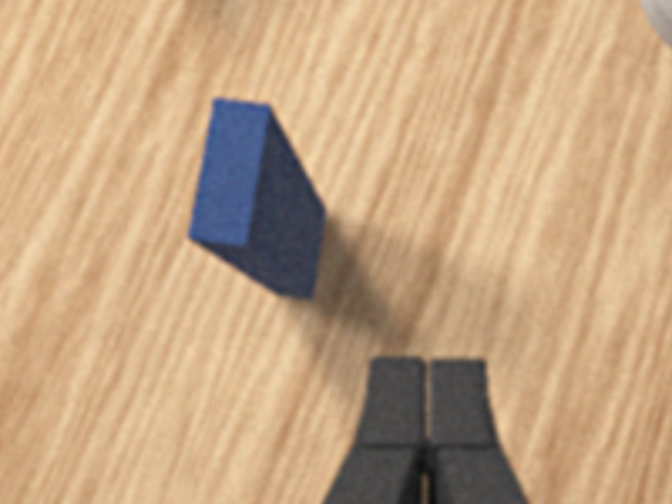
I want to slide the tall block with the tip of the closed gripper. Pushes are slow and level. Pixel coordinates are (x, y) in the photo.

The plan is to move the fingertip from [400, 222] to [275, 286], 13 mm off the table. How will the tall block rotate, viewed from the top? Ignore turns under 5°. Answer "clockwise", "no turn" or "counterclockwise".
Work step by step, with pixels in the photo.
In the photo, it goes mostly left.
The center of mass is at [273, 220]. Projected to the push's height, it's at [296, 245].
The push's line passes below the center of mass.
Pushing left, below the center of mass, turns it clockwise.
Answer: clockwise
